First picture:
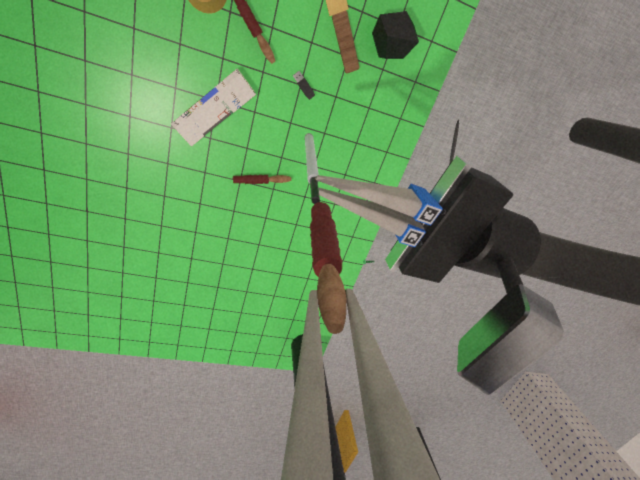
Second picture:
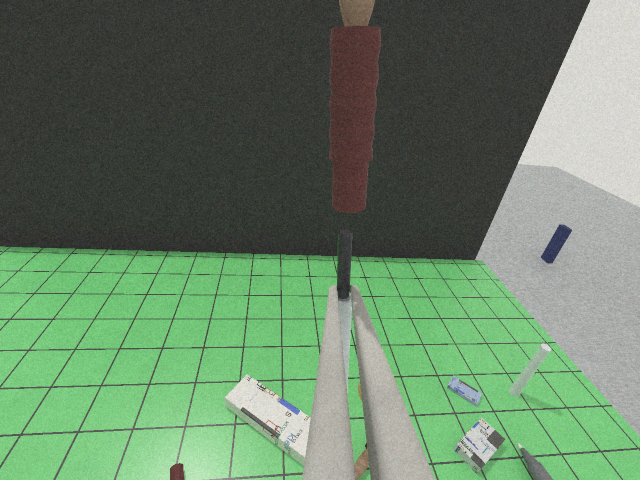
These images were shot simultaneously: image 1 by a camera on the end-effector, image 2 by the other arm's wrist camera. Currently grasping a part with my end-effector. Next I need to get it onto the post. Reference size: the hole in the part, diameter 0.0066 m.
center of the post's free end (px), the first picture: [315, 201]
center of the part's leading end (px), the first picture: [320, 210]
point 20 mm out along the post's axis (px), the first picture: [317, 216]
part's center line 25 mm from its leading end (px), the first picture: [323, 231]
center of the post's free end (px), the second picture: [345, 231]
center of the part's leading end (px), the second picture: [348, 206]
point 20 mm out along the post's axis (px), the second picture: [346, 186]
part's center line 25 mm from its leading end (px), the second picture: [351, 142]
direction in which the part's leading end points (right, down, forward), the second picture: [0.01, 0.87, 0.50]
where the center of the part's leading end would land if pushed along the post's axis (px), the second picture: [347, 234]
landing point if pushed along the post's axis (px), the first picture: [319, 201]

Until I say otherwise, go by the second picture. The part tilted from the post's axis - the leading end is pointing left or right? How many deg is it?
0.0 degrees

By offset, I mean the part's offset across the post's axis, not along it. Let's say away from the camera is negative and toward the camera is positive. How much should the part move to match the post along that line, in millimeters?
-2.4 mm

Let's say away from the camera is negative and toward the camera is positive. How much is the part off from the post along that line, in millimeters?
+2.4 mm
